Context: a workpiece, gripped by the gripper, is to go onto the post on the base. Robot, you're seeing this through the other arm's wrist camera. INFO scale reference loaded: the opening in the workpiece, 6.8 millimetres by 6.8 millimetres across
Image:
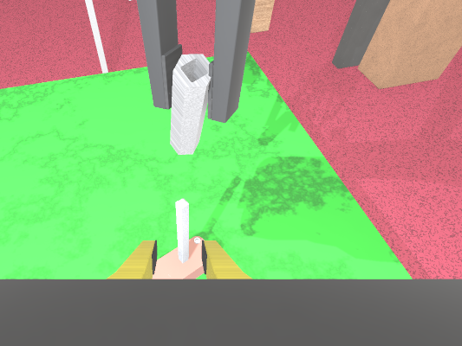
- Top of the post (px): (182, 201)
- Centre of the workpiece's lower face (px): (184, 143)
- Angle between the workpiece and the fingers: 29°
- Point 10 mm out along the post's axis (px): (181, 190)
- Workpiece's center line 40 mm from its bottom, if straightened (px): (183, 50)

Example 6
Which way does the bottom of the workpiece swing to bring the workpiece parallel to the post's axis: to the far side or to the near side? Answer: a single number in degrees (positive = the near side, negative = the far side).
21

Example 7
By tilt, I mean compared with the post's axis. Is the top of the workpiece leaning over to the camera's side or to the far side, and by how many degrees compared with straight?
To the camera's side, 21 degrees.

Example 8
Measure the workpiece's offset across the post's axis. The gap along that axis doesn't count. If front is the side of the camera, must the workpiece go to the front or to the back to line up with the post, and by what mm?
To the back, 3 mm.

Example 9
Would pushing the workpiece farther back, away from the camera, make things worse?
No

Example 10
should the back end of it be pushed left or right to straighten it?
left

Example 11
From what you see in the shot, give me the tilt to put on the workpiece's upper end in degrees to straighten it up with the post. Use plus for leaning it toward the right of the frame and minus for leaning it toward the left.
-4°
